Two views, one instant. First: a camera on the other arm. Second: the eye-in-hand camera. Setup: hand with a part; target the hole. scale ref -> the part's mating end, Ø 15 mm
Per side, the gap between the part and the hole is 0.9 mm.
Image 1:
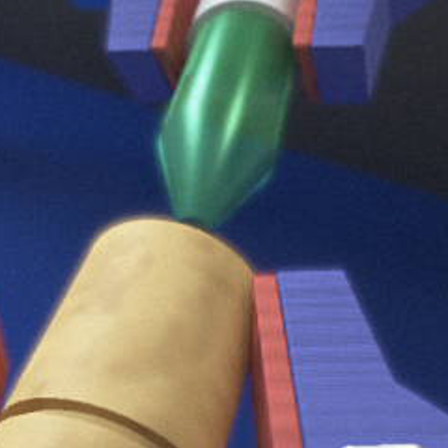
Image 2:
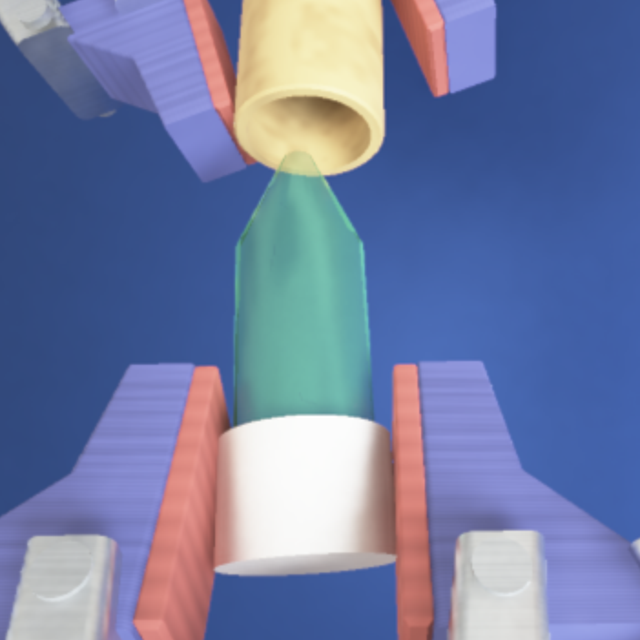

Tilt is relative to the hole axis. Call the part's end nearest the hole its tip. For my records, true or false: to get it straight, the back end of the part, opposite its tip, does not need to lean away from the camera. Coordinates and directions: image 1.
False

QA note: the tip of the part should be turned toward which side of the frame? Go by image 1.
Left

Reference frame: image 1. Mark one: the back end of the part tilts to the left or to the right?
left

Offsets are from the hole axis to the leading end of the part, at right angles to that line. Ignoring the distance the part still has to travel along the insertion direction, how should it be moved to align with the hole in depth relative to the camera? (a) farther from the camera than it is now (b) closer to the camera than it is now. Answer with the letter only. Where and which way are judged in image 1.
a
